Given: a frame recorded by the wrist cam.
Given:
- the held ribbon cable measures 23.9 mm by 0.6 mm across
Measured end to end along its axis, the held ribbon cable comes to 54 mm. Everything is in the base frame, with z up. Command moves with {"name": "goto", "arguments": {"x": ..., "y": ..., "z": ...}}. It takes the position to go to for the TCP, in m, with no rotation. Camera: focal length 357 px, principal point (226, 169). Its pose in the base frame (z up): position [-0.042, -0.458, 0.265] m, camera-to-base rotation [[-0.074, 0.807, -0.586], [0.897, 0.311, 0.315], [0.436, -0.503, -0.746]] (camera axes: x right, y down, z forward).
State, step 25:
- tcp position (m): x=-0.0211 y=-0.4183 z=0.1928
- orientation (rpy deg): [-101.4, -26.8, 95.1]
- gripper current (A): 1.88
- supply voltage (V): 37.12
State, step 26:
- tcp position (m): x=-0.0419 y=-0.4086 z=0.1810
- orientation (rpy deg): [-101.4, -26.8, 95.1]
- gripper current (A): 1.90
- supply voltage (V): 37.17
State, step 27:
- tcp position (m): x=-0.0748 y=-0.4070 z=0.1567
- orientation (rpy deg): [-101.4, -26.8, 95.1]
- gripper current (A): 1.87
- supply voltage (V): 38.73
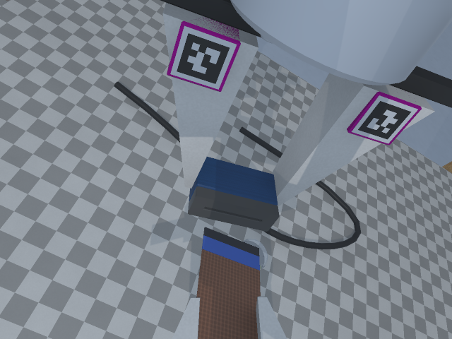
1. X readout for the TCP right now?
-0.0748 m
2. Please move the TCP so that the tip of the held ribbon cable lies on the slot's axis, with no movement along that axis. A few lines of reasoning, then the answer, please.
Now at x=-0.0748 y=-0.4070 z=0.1567
Move by x=-0.0003 y=-0.0002 z=0.0019
x: -0.0748 - 0.0003 = -0.0751
y: -0.4070 - 0.0002 = -0.4072
z: 0.1567 + 0.0019 = 0.1586
=> {"name": "goto", "arguments": {"x": -0.0751, "y": -0.4072, "z": 0.1586}}
